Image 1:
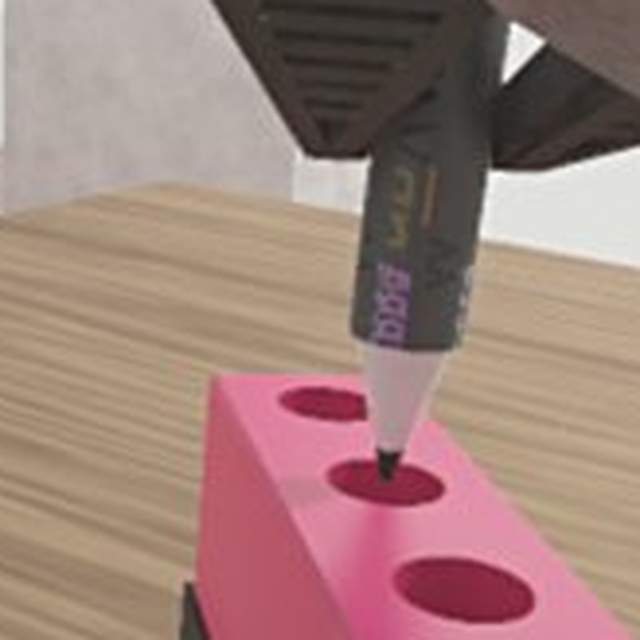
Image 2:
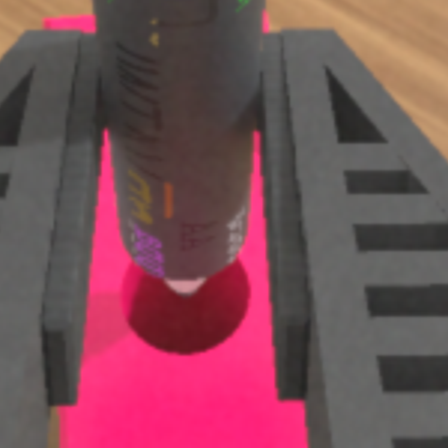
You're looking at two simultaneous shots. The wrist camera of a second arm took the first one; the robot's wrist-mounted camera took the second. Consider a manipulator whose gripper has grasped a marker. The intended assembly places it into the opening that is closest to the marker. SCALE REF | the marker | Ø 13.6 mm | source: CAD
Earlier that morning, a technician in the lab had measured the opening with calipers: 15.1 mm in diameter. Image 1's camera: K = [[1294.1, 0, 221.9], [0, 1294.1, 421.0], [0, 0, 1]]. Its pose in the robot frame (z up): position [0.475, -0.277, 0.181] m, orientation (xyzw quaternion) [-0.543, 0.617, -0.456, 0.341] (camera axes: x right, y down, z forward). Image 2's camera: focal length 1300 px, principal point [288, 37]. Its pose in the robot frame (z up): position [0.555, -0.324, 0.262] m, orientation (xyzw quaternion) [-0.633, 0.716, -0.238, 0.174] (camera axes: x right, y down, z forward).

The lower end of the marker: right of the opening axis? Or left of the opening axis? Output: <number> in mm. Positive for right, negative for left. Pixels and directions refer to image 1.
0.0

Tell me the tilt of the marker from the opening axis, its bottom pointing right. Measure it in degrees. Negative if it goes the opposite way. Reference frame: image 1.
0

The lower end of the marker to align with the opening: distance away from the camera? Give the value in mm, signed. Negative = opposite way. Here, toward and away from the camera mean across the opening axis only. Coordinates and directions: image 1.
0.0

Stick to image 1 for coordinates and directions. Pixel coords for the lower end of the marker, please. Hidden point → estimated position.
[385, 480]

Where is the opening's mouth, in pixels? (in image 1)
[385, 481]

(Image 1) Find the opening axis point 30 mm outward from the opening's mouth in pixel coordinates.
[416, 244]

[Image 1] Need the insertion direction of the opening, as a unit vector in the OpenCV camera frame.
[-0.07, 0.93, 0.35]

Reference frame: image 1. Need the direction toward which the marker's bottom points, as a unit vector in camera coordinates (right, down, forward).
[-0.08, 0.93, 0.35]

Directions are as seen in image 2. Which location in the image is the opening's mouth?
[185, 292]

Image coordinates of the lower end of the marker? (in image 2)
[185, 292]

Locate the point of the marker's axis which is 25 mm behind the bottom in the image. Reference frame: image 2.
[183, 193]

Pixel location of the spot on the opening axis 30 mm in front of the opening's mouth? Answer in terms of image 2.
[181, 169]

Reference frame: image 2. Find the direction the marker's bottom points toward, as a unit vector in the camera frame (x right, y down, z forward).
[-0.06, 0.56, 0.83]

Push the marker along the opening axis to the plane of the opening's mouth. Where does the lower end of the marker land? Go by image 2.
[185, 292]

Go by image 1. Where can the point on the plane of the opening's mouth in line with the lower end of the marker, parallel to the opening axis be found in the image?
[385, 481]

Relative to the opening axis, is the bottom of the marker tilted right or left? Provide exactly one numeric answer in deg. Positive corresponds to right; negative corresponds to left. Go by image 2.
0
